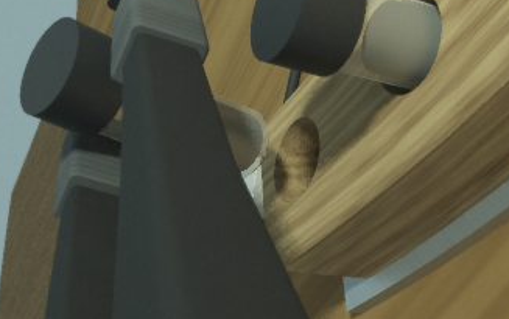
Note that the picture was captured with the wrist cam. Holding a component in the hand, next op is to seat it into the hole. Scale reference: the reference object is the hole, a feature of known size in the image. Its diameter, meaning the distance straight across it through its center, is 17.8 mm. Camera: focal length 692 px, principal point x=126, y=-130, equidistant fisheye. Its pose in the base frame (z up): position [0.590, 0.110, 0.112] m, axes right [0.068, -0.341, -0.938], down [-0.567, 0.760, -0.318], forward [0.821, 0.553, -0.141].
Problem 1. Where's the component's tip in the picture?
x=244, y=146
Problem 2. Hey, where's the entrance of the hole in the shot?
x=295, y=159
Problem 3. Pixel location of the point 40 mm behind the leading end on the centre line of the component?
x=74, y=77
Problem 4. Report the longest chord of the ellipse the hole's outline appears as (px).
87 px
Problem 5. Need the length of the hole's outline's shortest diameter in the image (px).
42 px
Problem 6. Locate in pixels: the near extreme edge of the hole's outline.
x=317, y=163
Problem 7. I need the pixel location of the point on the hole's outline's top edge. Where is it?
x=305, y=116
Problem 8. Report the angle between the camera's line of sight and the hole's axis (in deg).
62°
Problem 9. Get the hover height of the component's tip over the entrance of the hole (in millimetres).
11.3 mm
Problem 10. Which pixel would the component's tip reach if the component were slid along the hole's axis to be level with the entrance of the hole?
x=294, y=156
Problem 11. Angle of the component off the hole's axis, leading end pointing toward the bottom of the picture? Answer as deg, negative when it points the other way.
6
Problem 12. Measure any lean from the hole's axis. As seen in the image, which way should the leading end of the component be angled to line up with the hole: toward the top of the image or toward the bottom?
top
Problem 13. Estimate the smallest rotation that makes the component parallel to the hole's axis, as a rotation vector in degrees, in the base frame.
[-18, 5, 0]
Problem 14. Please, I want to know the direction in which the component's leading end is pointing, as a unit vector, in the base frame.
[0.08, 0.31, -0.95]
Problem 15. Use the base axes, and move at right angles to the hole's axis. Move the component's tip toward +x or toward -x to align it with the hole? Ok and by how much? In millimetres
-x, 0.9 mm
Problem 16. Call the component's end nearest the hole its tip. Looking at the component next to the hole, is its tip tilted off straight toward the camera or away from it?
Its tip is tilted off away from the camera.
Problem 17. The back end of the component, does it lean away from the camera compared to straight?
No
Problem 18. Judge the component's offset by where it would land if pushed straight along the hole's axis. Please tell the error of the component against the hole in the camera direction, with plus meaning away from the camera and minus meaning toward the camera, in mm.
+1.0 mm
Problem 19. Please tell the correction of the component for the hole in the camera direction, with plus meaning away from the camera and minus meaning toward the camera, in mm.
-1.0 mm
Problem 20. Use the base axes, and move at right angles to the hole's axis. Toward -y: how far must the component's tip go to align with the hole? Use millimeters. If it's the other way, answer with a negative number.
0.6
